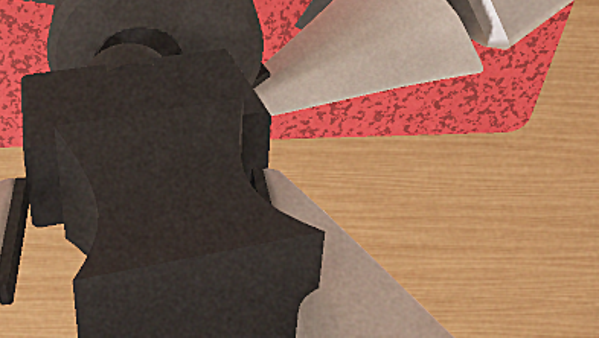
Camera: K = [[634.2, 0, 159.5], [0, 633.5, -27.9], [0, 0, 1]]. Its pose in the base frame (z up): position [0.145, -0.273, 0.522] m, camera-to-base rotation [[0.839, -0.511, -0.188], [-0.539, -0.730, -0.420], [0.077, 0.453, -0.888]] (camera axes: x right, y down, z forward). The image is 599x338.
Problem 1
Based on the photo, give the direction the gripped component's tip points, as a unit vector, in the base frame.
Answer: [-0.16, 0.01, -0.99]
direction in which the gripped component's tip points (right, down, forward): [-0.22, -0.37, 0.90]
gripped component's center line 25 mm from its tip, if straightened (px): (122, 166)
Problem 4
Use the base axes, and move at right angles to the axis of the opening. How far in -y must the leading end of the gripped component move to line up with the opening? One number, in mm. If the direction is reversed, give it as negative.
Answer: 2.6
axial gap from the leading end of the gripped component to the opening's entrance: 6.7 mm
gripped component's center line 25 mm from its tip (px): (147, 152)
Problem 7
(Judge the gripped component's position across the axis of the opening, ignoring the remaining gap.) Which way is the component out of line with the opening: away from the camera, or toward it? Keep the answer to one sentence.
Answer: It is out of line toward the camera.
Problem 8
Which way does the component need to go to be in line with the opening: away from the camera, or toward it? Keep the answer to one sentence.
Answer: It needs to go away from the camera.
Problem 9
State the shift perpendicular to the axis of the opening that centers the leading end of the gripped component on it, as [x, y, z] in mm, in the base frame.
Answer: [2.5, -2.6, 0.1]
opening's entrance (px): (140, 65)
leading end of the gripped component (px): (124, 81)
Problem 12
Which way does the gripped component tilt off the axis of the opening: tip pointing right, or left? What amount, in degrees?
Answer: 11 degrees left
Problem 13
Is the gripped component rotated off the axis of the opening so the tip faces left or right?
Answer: left
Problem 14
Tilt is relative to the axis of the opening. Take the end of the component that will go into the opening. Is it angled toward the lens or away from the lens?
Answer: Away from the lens
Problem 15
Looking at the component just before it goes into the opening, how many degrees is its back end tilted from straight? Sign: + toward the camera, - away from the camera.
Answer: +7°
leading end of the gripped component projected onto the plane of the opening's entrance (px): (125, 63)
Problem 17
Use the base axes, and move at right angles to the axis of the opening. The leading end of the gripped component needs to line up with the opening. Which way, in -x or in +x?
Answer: +x
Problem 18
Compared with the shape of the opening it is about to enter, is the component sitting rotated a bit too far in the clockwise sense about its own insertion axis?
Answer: Yes
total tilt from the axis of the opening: 13 degrees
